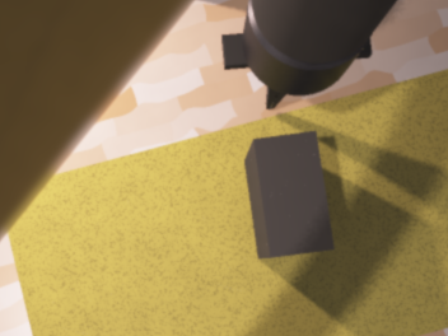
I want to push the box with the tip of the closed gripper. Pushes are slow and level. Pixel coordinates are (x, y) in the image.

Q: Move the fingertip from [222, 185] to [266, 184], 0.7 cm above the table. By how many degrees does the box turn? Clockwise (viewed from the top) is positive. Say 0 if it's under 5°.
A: 25
